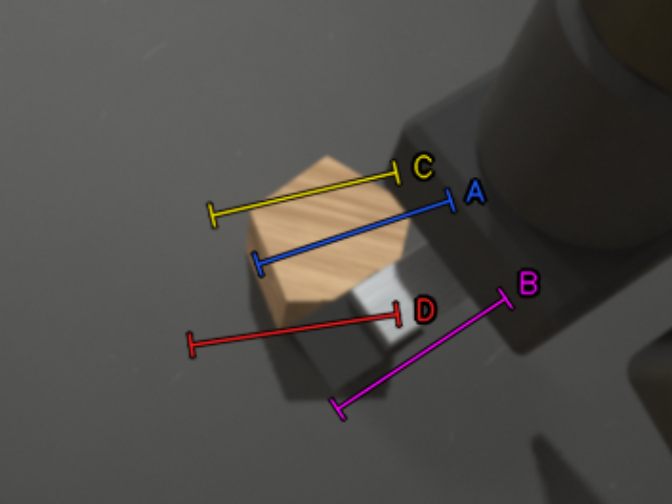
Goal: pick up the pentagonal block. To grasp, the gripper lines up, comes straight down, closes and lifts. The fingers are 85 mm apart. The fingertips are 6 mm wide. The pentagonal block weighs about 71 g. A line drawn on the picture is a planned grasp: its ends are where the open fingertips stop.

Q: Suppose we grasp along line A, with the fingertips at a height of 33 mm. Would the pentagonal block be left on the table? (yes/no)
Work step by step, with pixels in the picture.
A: Open fingertips: [257, 264] and [450, 200]
Way in: clear.
The fingers overlap it by 10 mm from their tips.
Width at the pads: 61 mm
Once gripped, the pads press on it head-on.
Weight: about 71 g
Center of mass: [327, 252], 6 mm horizontally from the middle of where it's gripped
The pads can hold that.
Answer: no
